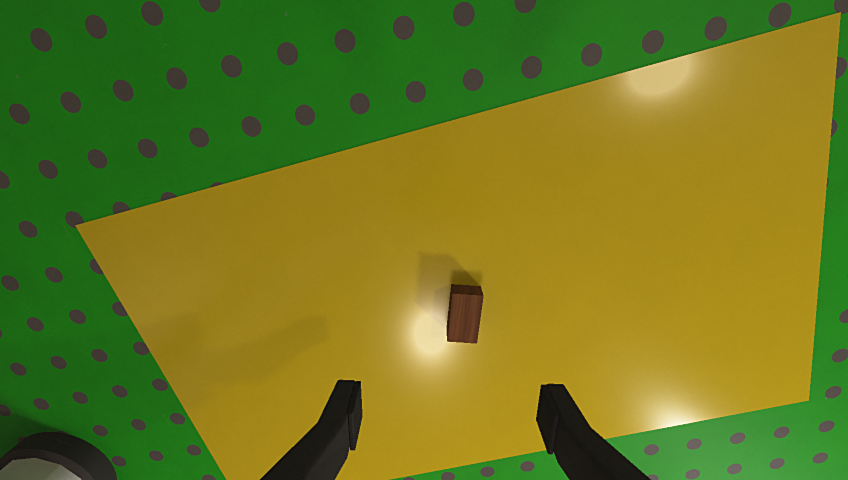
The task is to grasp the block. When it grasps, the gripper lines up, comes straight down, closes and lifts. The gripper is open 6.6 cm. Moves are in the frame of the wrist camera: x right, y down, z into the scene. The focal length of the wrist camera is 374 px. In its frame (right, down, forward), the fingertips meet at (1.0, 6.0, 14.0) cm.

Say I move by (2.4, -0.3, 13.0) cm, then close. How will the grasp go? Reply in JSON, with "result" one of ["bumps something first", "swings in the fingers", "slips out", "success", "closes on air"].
{"result": "success"}

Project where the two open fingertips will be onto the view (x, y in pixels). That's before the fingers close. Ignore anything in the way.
(424, 318) and (516, 320)

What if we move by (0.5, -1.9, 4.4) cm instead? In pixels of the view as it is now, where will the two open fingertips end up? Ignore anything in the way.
(386, 322) and (520, 325)

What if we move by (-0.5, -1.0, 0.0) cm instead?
(348, 372) and (524, 375)

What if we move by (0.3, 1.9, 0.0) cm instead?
(370, 449) and (546, 453)

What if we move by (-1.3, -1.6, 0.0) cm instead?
(328, 355) and (504, 358)

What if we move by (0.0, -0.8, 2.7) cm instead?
(371, 354) and (519, 357)

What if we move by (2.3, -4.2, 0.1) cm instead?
(424, 286) and (599, 289)

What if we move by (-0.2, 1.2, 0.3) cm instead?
(358, 426) and (531, 429)

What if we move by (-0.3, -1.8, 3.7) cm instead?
(368, 327) and (507, 329)
